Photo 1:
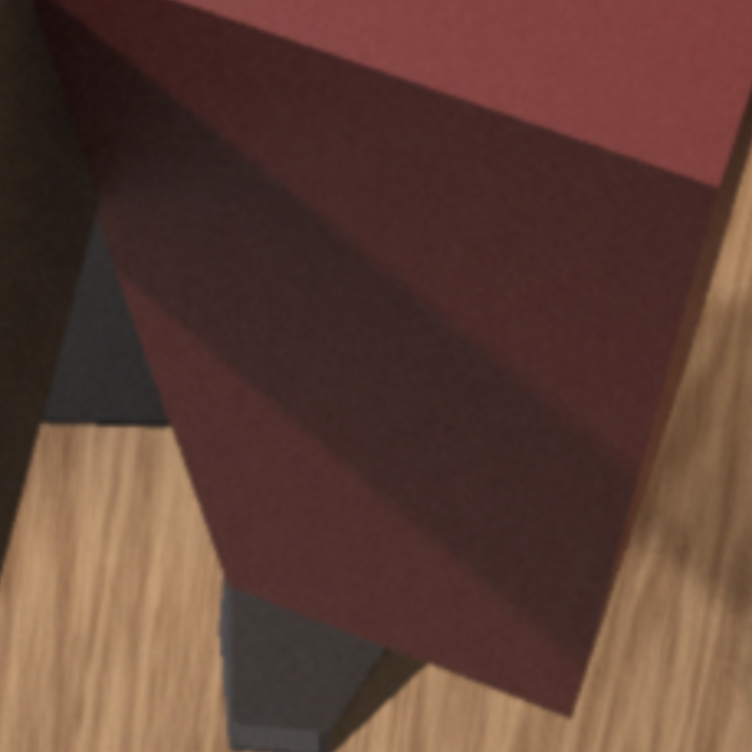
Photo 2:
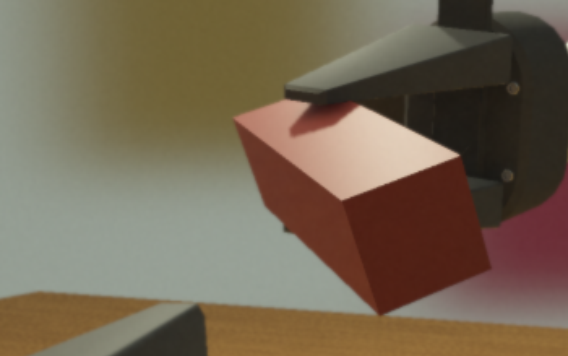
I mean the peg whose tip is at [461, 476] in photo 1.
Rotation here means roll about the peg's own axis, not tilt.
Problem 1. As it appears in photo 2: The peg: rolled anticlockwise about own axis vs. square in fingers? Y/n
Yes

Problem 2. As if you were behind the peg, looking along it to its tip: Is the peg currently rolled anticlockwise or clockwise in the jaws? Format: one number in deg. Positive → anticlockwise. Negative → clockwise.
-19
